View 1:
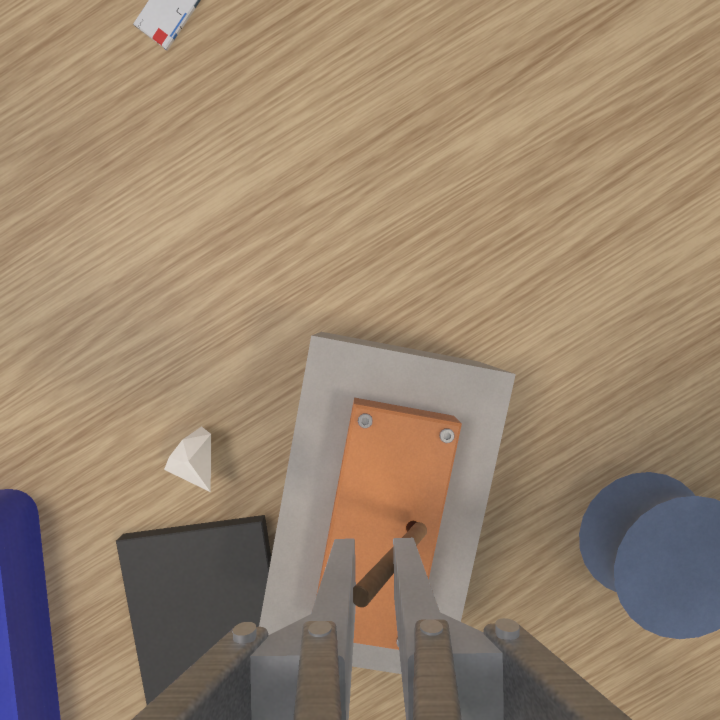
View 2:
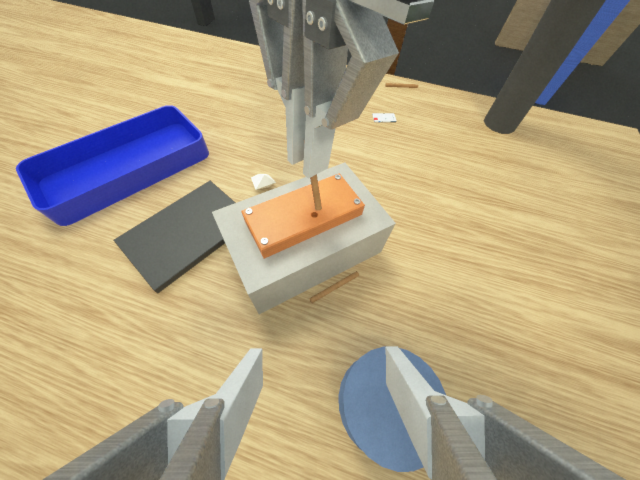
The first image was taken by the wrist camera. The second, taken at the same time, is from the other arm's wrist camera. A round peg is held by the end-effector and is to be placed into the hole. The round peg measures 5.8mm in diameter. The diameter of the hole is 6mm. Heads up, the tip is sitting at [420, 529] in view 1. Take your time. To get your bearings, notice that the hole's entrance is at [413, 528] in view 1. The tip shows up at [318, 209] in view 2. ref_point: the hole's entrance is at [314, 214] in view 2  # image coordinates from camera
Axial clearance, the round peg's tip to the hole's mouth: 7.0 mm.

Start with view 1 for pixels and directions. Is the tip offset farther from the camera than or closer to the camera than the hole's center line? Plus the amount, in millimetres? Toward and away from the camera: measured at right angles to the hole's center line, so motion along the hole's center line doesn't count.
closer, 2.3 mm

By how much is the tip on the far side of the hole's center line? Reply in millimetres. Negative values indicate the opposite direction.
-2.3

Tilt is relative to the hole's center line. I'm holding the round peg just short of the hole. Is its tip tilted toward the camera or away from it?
Away from the camera.

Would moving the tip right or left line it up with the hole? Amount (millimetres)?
left, 2.5 mm

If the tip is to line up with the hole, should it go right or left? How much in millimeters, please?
left, 2.5 mm

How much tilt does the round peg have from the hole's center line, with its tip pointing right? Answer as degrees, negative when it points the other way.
+22

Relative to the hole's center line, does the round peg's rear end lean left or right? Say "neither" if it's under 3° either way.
left
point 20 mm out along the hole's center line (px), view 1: [420, 554]
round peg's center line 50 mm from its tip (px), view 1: [370, 584]
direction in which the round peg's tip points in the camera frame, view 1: [0.39, 0.04, 0.92]
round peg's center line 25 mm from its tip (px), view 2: [314, 181]
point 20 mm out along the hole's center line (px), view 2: [315, 199]
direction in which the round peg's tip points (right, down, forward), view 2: [0.14, 0.81, 0.57]
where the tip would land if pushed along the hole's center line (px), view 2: [318, 214]
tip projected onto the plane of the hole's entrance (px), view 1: [417, 521]

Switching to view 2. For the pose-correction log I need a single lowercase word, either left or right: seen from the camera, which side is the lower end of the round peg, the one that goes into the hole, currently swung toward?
right
